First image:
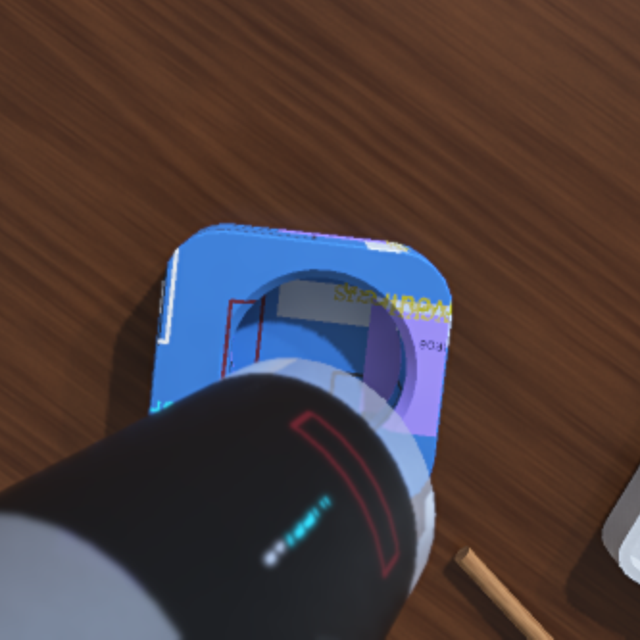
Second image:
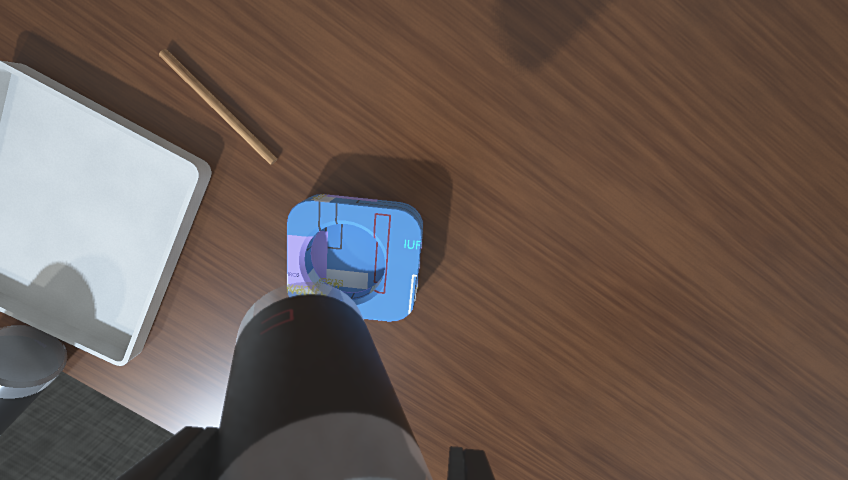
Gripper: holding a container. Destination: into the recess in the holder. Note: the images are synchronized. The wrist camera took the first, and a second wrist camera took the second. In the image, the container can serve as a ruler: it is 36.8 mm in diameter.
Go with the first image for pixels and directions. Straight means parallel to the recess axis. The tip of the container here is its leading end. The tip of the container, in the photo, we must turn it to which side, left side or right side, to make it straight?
left
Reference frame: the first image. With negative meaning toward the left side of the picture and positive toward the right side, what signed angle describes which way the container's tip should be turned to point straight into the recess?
-22°
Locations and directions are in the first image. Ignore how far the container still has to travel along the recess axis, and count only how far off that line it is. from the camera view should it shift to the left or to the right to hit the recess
to the right
